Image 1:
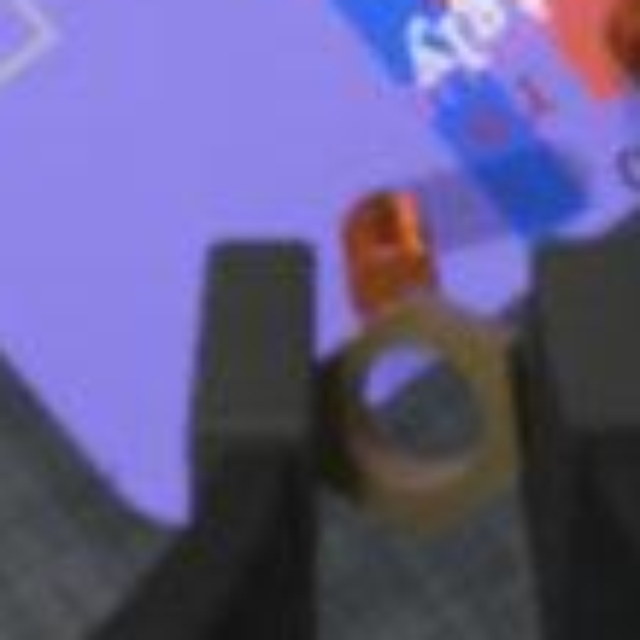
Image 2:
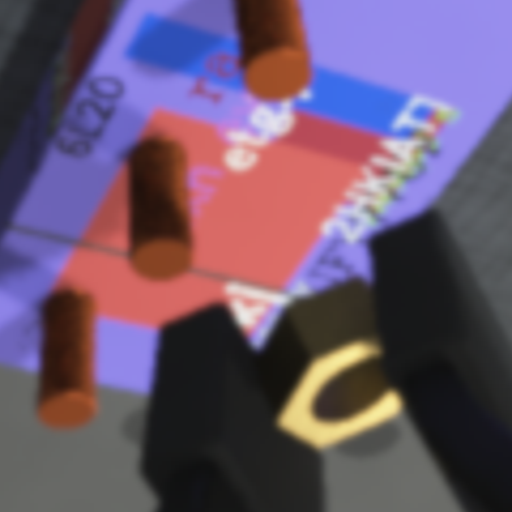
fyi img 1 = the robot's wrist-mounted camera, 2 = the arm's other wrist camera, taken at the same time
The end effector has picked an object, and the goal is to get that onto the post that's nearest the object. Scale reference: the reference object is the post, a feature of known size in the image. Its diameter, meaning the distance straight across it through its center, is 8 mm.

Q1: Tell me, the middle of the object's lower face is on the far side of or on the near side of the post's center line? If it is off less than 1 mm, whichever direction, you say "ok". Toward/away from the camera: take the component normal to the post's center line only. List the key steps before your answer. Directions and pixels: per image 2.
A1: Image 2: leading end at (322,330), post at (277,78)
Image 1: leading end at (433,394), post at (394,293)
Let g be the gap along the axis, d the offset away from image 2's camera, and s the offset to the right in image 2
s ≈ 0.5 mm
In image 2 it looks 23.1 mm out along the axis: 0.66 g + 0.75 d = 23.1
In image 1 it looks 7.0 mm out along the axis: 0.33 g - 0.83 d - 0.45 s = 7.0
Solving: g = 30.9 mm, d = 3.6 mm
=> Far side

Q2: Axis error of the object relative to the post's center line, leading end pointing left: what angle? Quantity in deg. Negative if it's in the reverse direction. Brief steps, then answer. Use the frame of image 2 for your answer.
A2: Leading end at (322,330)
10 mm back along its center line: (373,419)
If it were straight, that would be at (338,426)
The difference has a component of 35.7 px right
At about 11.83 px/mm, that's 35.7 / 11.83 = 3.0 mm
Its back end leans asin(3.0 / 10) = 17° that way, so its leading end points left
=> +17
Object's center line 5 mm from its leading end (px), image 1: (418,413)
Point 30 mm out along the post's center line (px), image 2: (312,300)
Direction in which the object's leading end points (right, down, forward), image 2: [-0.43, -0.56, 0.71]
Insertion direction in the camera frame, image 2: [-0.13, -0.59, 0.79]
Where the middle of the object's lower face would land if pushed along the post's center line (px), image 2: (286,102)
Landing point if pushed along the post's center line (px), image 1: (403,251)
